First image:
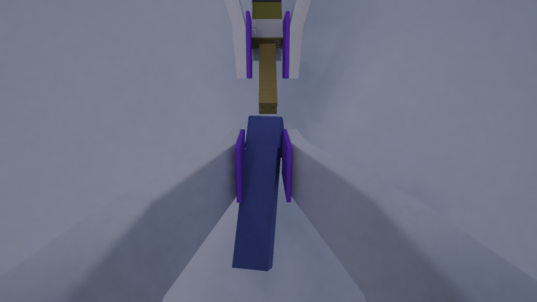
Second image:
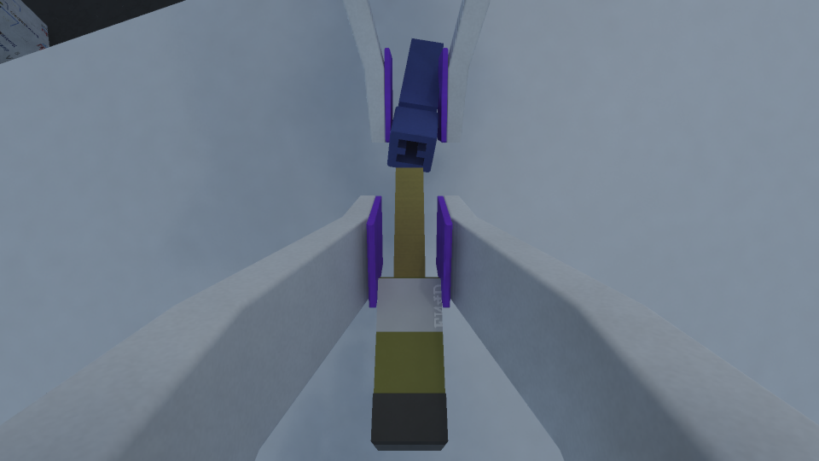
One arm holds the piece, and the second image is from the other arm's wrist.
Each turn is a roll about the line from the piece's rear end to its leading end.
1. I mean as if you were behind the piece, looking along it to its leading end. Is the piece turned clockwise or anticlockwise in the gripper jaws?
Anticlockwise
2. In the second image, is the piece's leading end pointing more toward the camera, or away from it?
Toward
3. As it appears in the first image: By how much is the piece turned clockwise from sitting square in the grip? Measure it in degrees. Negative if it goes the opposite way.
-6.8
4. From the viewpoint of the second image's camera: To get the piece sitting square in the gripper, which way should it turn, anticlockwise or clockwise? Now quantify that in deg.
Anticlockwise, 6.8°
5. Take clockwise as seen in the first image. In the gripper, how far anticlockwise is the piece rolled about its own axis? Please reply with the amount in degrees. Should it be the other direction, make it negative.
+6.8
